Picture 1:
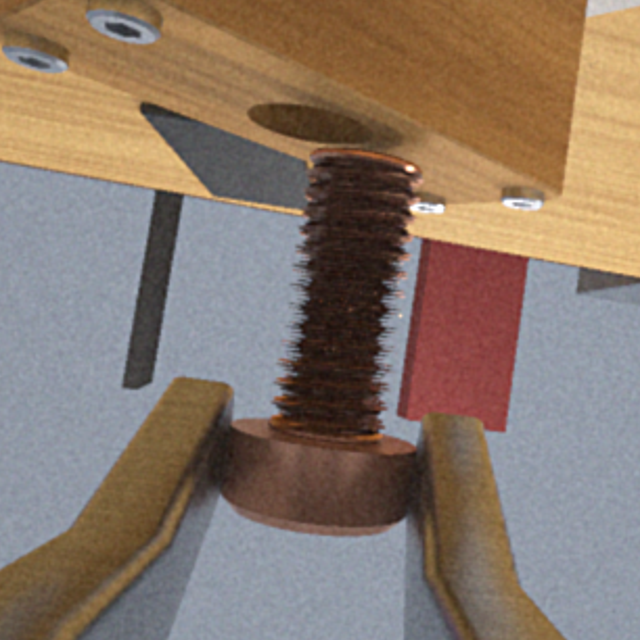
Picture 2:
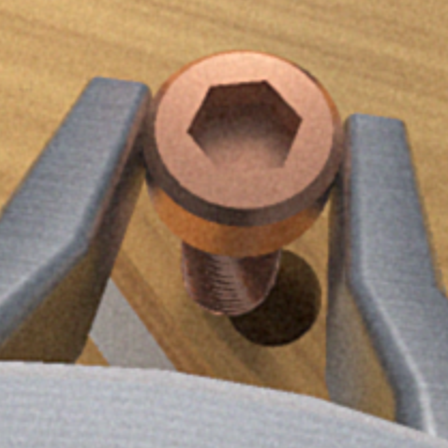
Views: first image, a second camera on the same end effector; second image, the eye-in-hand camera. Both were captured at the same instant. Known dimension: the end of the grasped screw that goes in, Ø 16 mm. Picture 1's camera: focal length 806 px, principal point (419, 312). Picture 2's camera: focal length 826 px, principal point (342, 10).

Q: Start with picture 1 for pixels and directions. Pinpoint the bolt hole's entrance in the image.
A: (310, 125)
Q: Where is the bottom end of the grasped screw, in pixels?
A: (367, 161)
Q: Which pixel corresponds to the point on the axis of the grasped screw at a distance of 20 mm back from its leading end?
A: (344, 308)
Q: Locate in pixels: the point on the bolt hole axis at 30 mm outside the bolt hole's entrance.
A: (274, 351)
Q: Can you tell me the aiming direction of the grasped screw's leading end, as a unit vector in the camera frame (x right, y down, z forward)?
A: [0.15, -0.99, 0.03]
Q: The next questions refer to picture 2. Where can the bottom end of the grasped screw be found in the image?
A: (228, 269)
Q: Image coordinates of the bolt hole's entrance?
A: (273, 295)
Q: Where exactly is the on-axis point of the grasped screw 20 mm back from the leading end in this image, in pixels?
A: (234, 219)
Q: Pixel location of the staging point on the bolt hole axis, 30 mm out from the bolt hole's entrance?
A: (289, 231)
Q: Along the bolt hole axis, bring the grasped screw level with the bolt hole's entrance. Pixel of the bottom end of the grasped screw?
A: (228, 275)
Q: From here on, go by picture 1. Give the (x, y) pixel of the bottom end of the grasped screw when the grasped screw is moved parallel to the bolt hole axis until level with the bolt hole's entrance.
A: (370, 140)
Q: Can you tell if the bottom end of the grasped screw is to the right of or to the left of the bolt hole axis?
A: right
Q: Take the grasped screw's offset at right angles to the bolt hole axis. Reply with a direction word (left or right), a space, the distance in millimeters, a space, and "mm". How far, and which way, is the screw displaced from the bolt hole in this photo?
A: right 8 mm
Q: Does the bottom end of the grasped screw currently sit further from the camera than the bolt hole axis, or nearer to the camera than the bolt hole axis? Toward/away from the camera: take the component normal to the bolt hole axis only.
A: further
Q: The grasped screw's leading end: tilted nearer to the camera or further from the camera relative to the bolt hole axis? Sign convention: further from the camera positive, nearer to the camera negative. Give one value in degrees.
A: -3
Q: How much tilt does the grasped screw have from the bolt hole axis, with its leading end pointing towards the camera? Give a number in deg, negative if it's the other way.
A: 3
